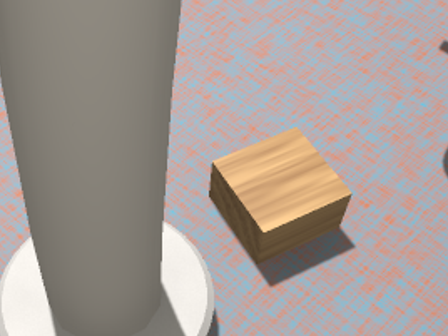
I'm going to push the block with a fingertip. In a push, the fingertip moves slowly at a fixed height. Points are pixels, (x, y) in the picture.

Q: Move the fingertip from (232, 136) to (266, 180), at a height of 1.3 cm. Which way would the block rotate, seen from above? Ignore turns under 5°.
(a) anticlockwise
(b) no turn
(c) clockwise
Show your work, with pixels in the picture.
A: In the picture, it goes mostly down.
The center of mass is at (276, 194).
The push's line passes through the center of mass.
Pushing down, through the center of mass, slides it with almost no turn.
Answer: b
